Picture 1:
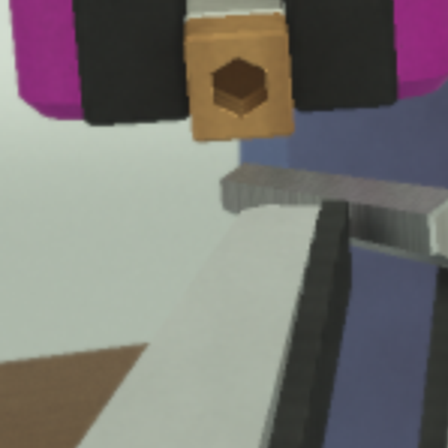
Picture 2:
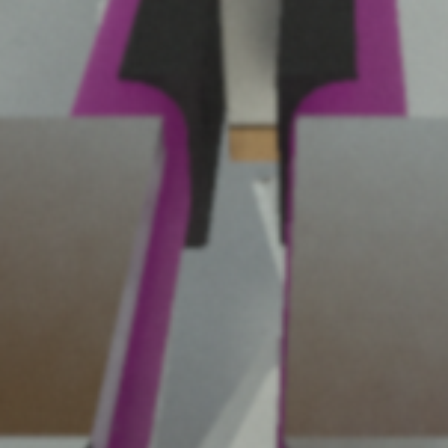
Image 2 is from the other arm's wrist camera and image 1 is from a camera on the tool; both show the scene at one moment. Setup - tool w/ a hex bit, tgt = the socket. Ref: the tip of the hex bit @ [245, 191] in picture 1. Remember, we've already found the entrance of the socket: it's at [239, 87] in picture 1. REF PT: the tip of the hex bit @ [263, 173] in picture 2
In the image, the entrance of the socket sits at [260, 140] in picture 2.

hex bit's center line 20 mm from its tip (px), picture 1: [317, 204]
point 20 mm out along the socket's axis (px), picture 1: [242, 161]
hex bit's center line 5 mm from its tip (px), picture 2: [272, 201]
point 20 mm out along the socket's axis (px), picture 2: [264, 237]
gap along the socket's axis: 11.9 mm
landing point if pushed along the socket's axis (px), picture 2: [261, 115]
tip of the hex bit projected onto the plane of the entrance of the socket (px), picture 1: [243, 146]
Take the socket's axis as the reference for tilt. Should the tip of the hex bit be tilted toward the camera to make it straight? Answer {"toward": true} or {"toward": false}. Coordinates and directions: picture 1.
{"toward": true}
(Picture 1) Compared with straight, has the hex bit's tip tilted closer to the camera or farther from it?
Farther from the camera.
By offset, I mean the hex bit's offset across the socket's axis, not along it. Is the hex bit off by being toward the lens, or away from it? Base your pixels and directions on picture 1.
Away from the lens, 4.9 mm.
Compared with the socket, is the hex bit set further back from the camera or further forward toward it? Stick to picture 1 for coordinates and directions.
Further back
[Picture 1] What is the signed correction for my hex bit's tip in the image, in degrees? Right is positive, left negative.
13.6°
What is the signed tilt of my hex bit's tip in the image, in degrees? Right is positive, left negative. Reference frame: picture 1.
-13.6°
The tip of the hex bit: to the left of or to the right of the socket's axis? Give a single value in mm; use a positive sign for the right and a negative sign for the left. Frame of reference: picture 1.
0.1
